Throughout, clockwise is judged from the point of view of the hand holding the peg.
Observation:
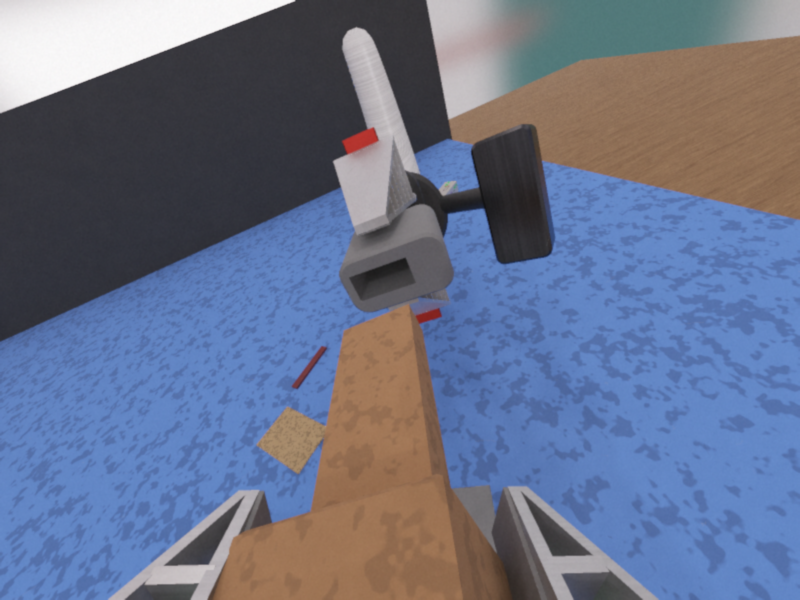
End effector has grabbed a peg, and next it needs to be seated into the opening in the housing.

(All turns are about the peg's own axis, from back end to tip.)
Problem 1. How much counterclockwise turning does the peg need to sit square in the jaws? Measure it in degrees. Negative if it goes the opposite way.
-26

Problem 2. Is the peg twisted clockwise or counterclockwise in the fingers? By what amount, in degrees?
26° counterclockwise

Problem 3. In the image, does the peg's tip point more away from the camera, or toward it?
Away
